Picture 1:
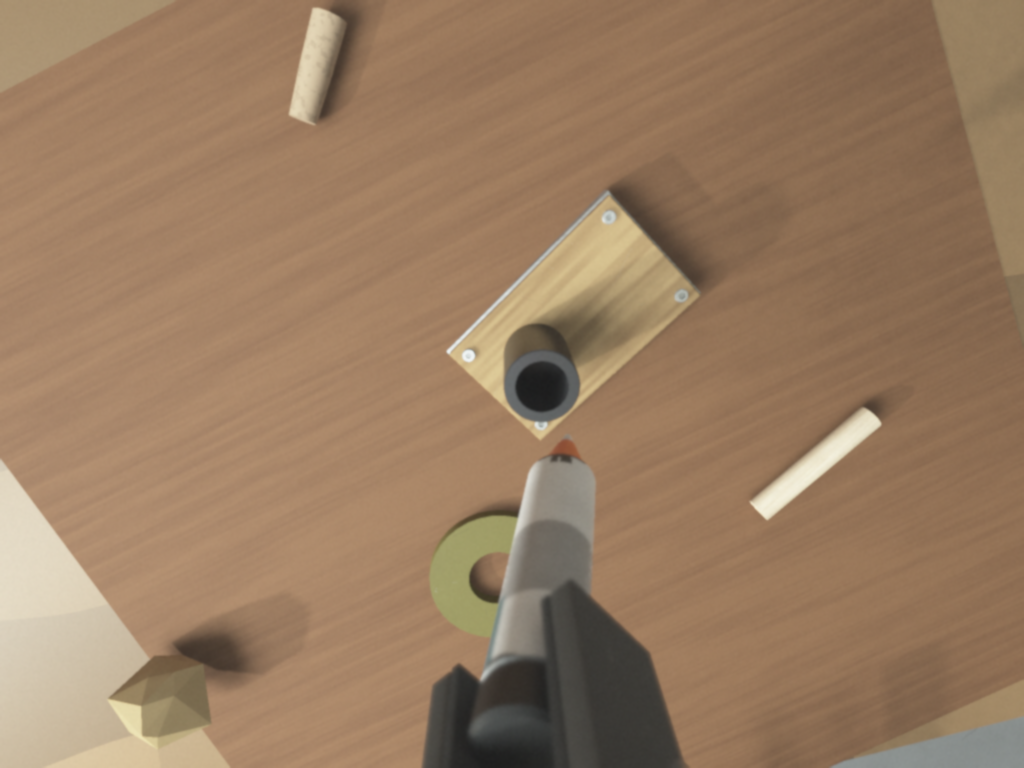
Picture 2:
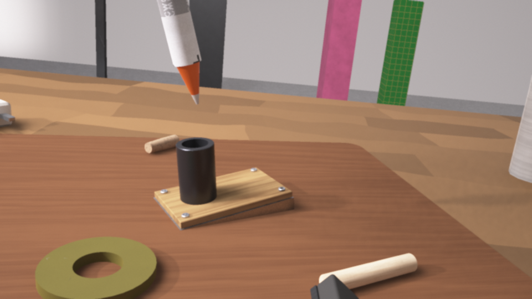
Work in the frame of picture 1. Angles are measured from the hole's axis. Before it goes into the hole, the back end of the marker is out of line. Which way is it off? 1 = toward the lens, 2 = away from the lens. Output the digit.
2
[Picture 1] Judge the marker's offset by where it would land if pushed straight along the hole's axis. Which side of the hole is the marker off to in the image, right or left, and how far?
Right, 4.5 mm
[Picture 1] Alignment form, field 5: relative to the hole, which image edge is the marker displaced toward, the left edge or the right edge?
Right edge
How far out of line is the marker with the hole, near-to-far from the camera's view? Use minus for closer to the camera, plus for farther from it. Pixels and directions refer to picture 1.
+6.8 mm
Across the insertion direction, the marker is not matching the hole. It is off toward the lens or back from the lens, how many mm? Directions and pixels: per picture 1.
Back from the lens, 6.8 mm.
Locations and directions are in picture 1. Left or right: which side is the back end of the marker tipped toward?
Left
